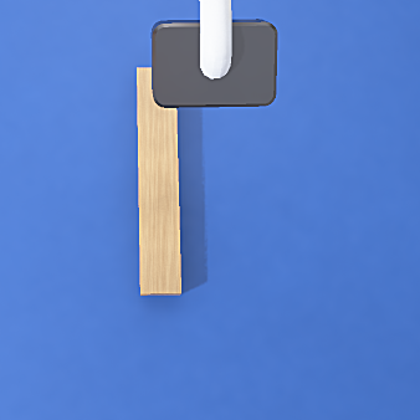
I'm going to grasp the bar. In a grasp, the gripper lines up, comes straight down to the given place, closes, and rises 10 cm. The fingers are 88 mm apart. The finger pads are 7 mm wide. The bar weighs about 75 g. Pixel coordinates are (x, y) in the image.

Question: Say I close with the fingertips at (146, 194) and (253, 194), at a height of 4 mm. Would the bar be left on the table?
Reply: Yes.
